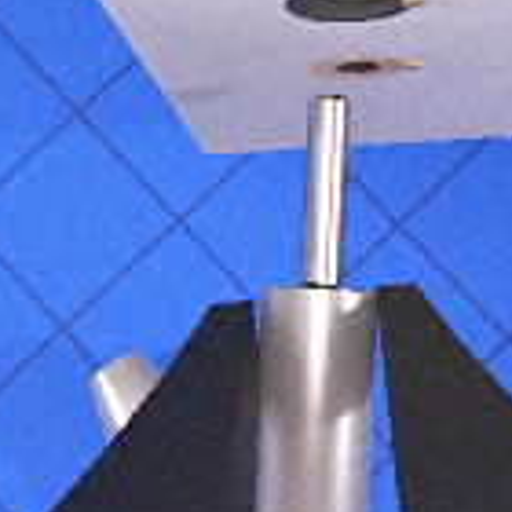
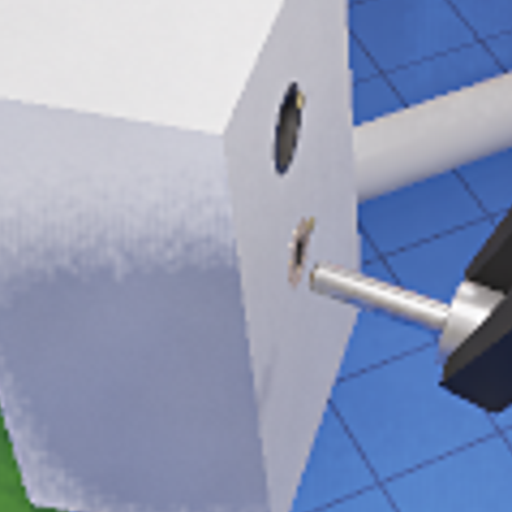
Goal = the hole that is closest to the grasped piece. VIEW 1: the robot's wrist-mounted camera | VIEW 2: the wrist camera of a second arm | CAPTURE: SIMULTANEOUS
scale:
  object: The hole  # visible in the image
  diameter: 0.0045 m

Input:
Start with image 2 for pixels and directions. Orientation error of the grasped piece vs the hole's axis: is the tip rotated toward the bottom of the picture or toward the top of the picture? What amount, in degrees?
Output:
Up, 9°

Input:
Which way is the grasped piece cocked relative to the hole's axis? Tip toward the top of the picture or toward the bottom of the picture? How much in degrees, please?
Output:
Up, 9°

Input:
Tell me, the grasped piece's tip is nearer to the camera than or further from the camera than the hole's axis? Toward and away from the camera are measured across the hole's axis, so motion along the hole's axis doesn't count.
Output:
Nearer
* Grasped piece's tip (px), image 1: (329, 96)
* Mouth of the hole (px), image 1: (357, 67)
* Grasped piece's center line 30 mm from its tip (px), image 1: (313, 420)
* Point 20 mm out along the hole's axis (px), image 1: (369, 279)
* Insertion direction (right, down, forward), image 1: [-0.05, -0.97, 0.23]
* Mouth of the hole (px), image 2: (298, 253)
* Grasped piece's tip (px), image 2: (312, 274)
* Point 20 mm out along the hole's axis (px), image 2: (457, 280)
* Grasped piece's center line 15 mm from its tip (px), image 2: (427, 314)
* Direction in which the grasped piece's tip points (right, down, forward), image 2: [-0.94, -0.33, 0.07]
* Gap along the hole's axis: 0.3 cm
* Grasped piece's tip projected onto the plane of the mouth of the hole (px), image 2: (292, 271)
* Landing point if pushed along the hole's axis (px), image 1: (328, 70)

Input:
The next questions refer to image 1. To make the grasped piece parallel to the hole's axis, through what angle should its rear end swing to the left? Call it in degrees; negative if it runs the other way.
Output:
-6
